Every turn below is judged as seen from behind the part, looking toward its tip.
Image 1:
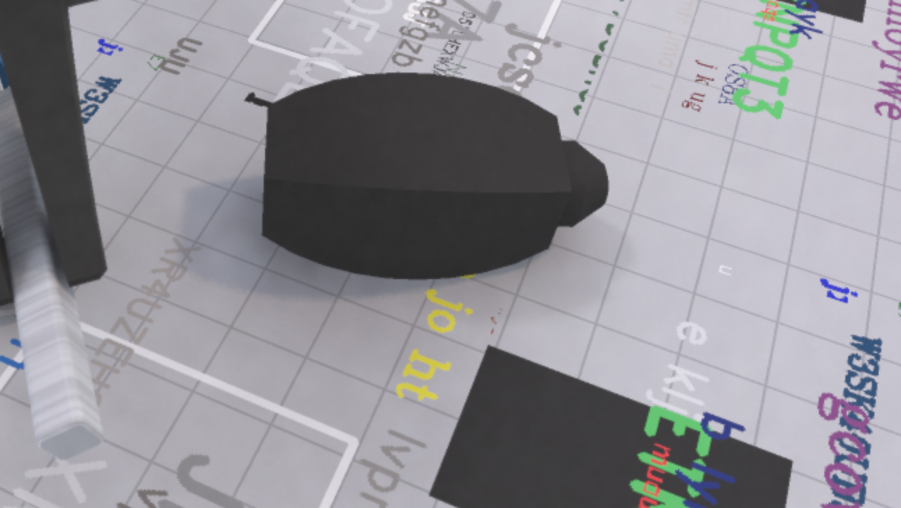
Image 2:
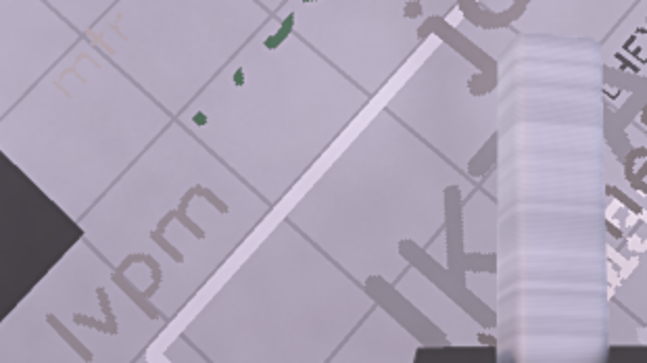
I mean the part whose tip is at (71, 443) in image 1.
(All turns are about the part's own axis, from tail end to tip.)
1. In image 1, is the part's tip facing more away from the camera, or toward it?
Toward

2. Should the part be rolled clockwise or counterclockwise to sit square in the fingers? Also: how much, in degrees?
Counterclockwise, 17 degrees

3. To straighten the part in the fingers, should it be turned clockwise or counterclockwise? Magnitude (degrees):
Counterclockwise, 17 degrees
